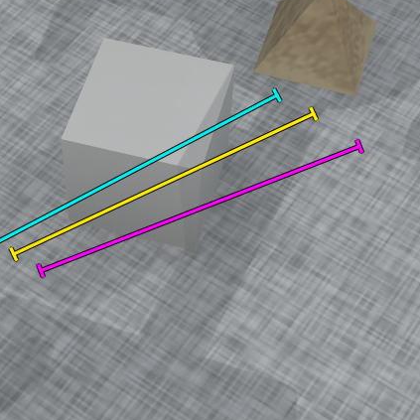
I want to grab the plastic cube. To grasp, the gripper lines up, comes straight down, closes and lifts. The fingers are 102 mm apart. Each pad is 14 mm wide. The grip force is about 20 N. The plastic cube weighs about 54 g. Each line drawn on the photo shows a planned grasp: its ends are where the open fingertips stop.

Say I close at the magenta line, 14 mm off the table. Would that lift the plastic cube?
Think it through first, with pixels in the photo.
Open fingertips: (40, 270) and (359, 146)
Way in: clear.
The fingers overlap it by 25 mm from their tips.
They meet a corner or a slope.
That's too steep for friction to hold.
Answer: No.
